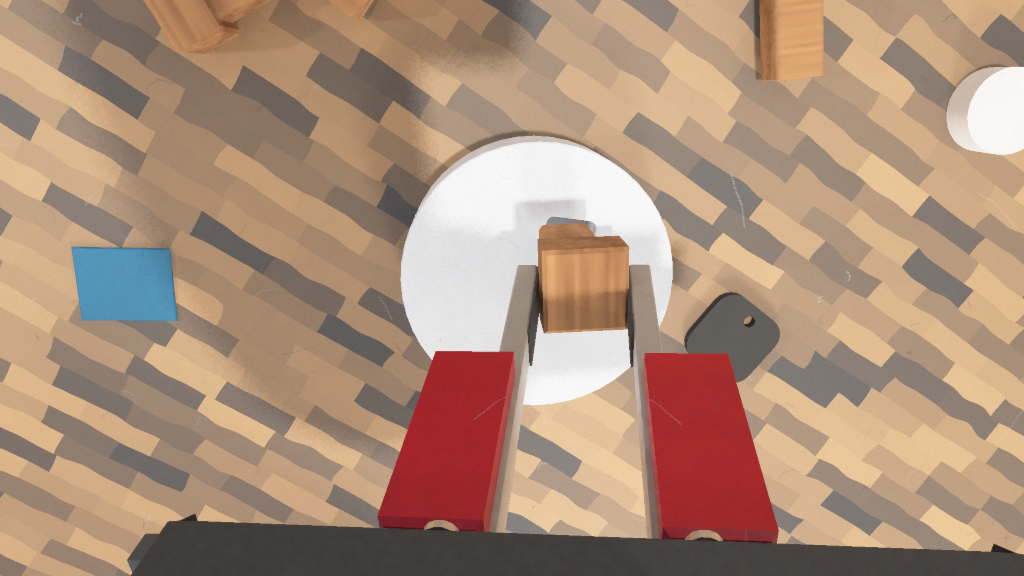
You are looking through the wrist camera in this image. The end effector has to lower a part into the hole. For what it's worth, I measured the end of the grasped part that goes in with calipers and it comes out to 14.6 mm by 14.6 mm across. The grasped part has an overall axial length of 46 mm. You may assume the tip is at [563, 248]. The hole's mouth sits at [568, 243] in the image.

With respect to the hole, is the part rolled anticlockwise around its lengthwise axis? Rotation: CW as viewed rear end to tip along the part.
Yes

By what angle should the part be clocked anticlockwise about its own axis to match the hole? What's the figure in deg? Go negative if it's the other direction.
-10

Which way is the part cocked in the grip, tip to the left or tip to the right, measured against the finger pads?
Left
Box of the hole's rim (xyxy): [540, 215, 596, 270]
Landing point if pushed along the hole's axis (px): [561, 242]

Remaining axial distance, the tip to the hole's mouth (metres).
Can't tell exactly from nearly end-on: about 0.000 to 0.018 m. A side view would settle it.
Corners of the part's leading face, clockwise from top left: [538, 224], [588, 222], [588, 270], [539, 273]

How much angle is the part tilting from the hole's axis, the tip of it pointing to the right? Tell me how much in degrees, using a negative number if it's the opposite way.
0

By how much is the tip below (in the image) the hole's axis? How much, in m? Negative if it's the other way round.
0.000
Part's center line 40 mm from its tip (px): [583, 285]

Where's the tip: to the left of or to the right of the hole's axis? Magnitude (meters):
Left, 0.002 m

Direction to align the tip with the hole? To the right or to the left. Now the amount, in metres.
Right, 0.002 m
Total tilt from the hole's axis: 0°
